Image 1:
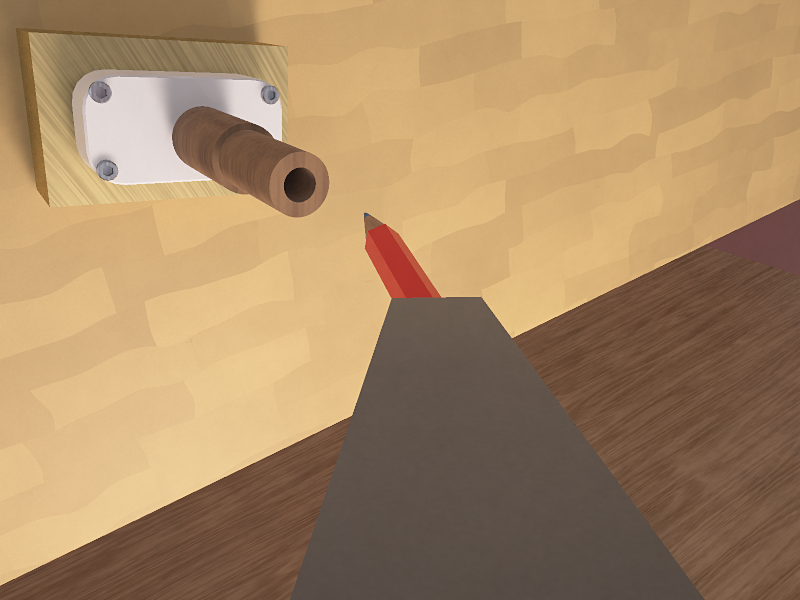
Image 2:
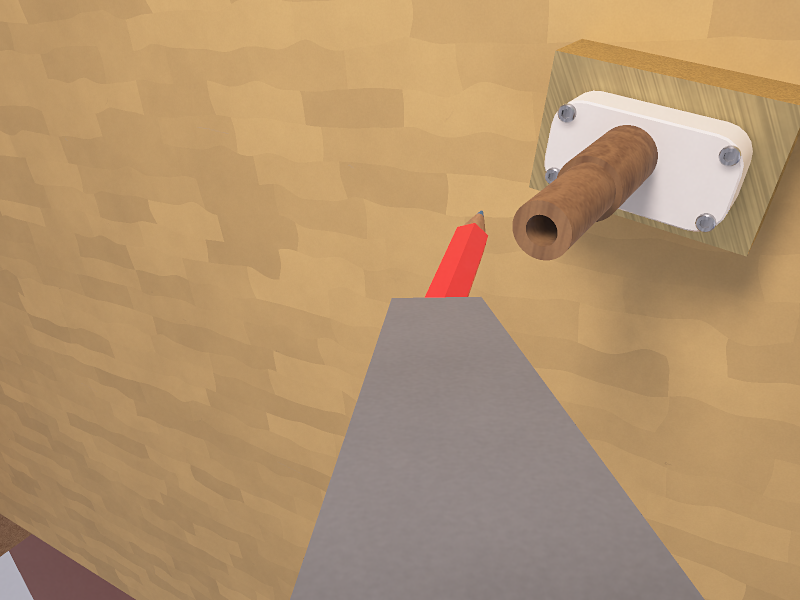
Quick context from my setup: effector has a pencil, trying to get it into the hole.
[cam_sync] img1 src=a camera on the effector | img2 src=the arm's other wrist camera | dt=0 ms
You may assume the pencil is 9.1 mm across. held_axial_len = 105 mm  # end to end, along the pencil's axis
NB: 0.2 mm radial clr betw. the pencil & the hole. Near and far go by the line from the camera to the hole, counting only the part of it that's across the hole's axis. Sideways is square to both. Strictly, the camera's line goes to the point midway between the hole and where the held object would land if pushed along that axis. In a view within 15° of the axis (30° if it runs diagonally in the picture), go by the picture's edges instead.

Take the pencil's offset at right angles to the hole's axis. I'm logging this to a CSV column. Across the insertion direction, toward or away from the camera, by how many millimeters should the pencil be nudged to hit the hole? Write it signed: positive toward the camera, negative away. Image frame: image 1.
14.8
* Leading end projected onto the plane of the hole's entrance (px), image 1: [342, 203]
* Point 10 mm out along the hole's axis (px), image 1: [317, 193]
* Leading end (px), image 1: [365, 213]
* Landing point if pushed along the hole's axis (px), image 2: [501, 197]
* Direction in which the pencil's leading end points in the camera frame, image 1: [-0.25, -0.46, 0.85]
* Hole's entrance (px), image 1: [300, 185]
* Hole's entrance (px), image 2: [541, 230]

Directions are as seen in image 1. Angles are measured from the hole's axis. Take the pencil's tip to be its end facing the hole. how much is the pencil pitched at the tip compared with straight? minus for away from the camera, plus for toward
-15°

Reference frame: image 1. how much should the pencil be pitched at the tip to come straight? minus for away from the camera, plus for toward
+15°
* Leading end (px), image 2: [481, 212]
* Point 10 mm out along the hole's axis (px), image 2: [526, 244]
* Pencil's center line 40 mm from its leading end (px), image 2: [456, 274]
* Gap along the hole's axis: 12.4 mm
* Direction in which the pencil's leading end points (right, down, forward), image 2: [0.23, -0.47, 0.85]
